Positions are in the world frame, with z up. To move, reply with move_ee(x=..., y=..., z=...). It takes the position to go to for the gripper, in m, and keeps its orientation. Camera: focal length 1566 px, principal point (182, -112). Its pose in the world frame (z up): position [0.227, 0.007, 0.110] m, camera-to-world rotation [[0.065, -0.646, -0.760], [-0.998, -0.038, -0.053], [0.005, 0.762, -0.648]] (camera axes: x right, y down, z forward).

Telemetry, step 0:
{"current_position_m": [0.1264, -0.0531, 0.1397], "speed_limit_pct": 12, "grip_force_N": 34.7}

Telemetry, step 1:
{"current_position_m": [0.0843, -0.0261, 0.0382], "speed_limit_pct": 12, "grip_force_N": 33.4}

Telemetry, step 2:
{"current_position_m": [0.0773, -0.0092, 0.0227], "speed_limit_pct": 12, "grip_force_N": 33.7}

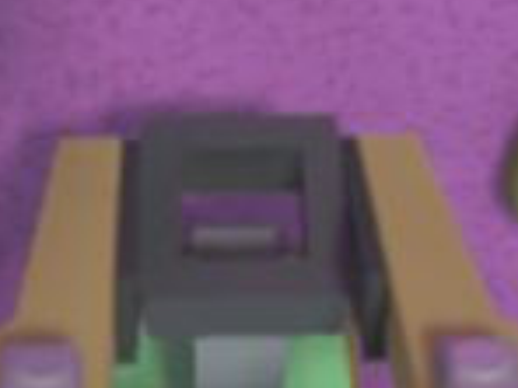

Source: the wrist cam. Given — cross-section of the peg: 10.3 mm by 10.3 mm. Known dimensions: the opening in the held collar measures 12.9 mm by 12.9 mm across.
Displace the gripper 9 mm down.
move_ee(x=0.0773, y=-0.0092, z=0.0137)
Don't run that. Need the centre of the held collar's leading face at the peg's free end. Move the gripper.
move_ee(x=0.0742, y=-0.0095, z=0.0241)
